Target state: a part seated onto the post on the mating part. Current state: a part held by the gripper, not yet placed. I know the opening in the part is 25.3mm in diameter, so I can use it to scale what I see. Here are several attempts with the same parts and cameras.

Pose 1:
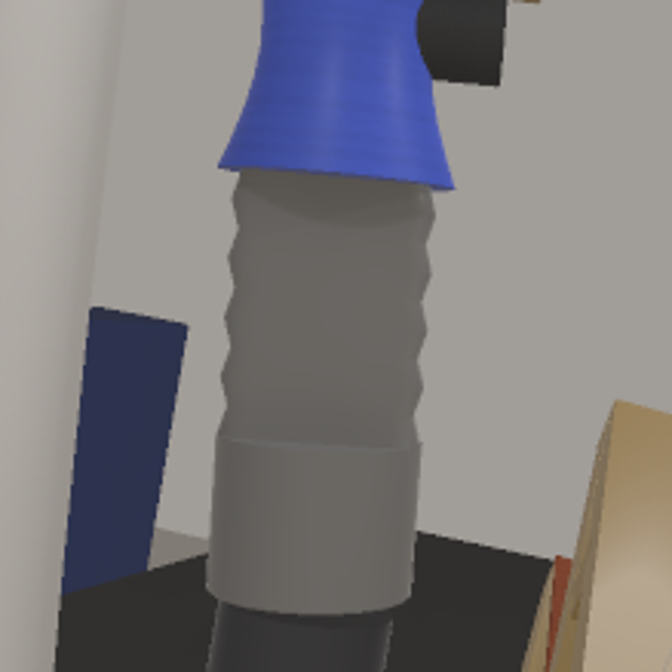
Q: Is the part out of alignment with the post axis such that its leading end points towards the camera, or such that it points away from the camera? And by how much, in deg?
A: 0 degrees
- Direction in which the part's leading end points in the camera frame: [-0.08, 0.99, 0.07]

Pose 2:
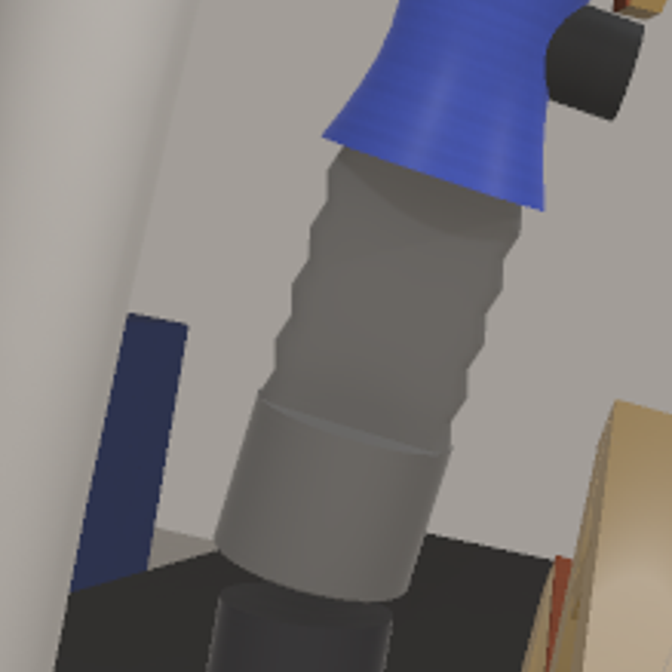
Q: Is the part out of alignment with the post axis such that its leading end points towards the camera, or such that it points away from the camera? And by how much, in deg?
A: Away, 5 degrees
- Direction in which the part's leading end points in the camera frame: [-0.32, 0.94, 0.11]

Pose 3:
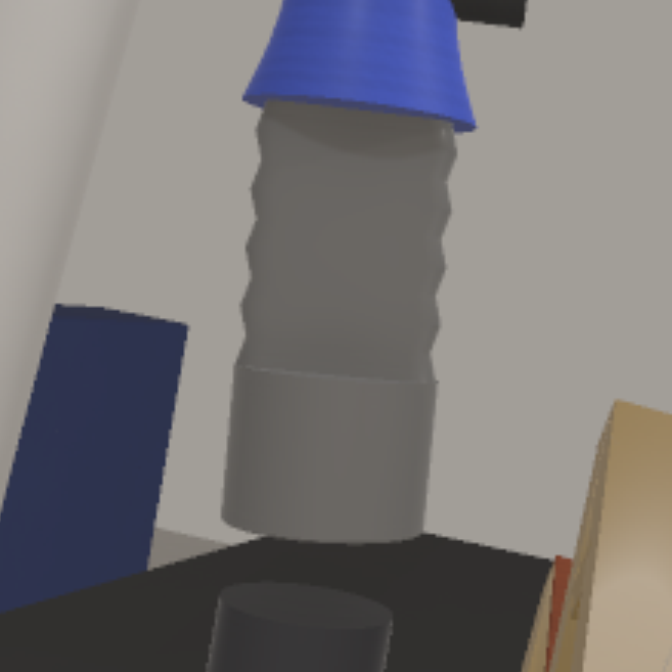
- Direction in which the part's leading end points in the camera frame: [-0.10, 0.99, 0.06]

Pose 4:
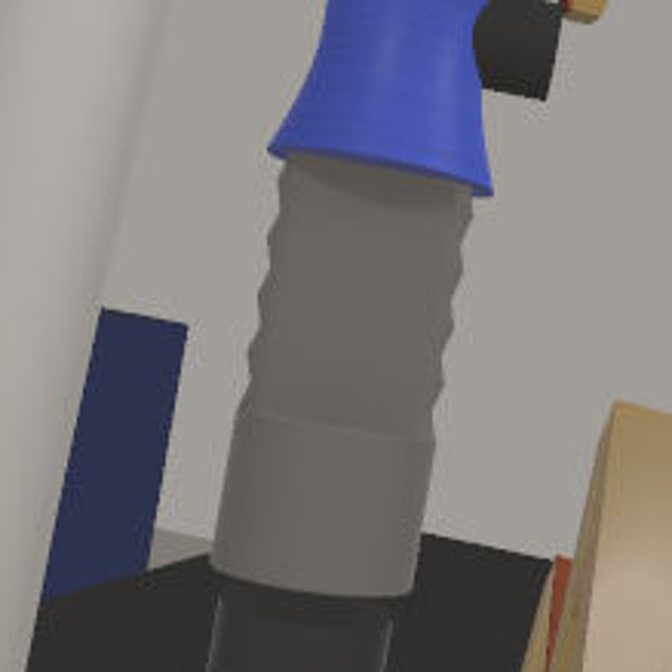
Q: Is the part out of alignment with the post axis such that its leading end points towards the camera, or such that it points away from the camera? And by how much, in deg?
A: Towards, 4 degrees
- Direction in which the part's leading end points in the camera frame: [-0.17, 0.99, -0.02]

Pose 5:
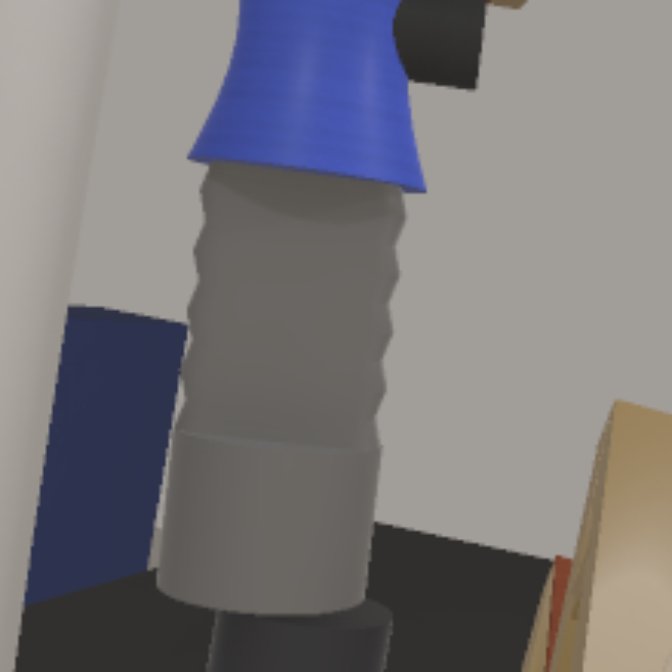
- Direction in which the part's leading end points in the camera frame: [-0.13, 0.99, 0.05]

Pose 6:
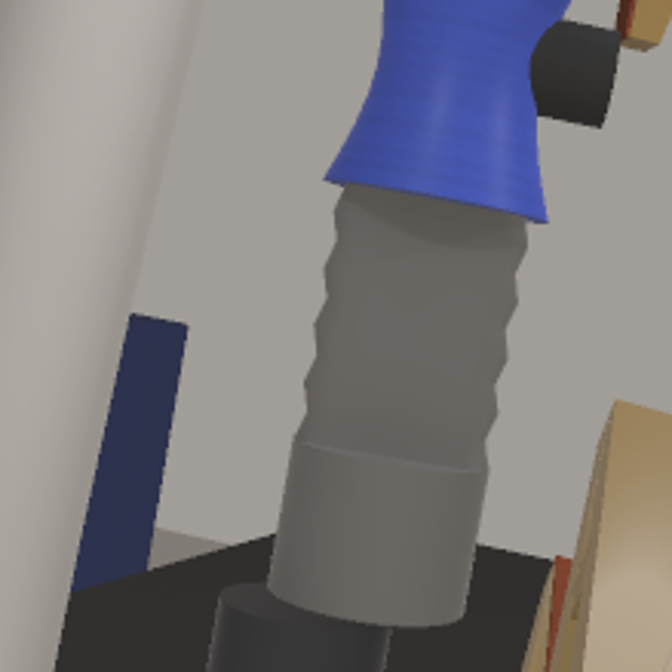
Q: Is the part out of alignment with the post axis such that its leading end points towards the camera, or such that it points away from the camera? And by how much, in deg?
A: 0 degrees
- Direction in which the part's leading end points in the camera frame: [-0.18, 0.98, 0.04]
